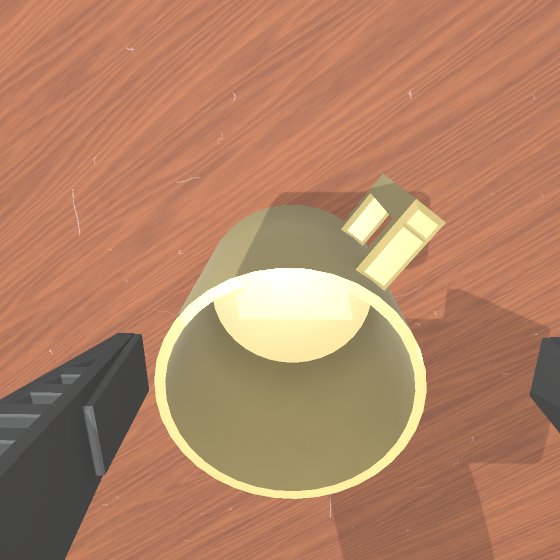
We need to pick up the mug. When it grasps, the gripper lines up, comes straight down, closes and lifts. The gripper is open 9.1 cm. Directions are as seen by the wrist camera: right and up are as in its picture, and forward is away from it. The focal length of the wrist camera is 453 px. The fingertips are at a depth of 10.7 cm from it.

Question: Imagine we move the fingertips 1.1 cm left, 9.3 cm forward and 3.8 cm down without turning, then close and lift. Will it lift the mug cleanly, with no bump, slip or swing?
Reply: No
